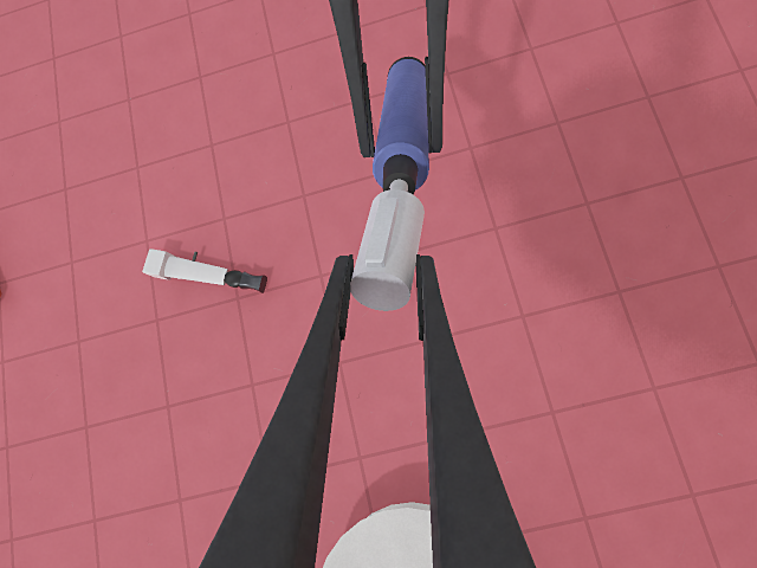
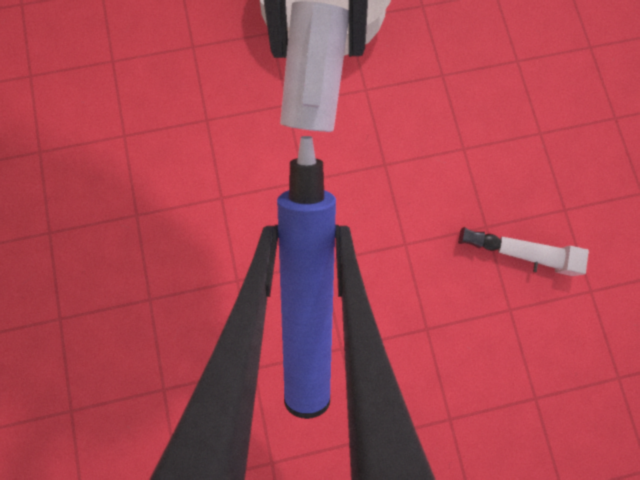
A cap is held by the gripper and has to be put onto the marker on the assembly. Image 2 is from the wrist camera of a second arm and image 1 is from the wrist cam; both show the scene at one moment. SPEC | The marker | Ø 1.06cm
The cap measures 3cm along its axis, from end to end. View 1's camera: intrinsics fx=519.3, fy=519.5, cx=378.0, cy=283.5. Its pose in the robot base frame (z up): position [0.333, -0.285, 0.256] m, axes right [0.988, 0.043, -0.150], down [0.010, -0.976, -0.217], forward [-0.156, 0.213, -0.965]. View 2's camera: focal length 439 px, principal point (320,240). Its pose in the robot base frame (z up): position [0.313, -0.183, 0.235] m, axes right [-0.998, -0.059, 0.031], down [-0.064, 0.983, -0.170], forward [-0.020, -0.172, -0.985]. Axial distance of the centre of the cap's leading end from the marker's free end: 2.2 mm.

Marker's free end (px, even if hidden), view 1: (398,200)
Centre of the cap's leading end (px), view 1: (397,210)
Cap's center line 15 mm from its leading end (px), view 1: (389,248)
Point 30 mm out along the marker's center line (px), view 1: (392,266)
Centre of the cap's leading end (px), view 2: (306,127)
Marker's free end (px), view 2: (306,137)
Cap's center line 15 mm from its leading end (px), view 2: (313,70)
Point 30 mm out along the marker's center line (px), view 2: (306,14)
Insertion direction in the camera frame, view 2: [-0.01, 0.89, 0.46]
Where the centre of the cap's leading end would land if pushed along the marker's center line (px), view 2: (306,135)
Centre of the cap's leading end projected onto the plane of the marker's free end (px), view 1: (398,205)

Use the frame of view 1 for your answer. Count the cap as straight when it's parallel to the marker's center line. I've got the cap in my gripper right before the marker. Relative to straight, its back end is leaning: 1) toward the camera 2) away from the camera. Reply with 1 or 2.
2

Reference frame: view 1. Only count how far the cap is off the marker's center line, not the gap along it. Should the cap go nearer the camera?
Yes

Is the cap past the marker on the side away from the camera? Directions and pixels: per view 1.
Yes

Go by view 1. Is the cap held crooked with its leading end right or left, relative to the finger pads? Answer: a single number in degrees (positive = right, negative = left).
8

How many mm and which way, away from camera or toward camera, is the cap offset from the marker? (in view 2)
2 mm away from the camera.

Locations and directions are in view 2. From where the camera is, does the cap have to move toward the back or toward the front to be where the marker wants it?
front

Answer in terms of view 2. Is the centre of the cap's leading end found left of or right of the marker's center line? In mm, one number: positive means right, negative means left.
0

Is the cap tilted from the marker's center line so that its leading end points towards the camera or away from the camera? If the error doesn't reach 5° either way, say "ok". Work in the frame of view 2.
Towards

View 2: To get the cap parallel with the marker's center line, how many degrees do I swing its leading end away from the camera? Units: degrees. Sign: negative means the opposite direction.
9
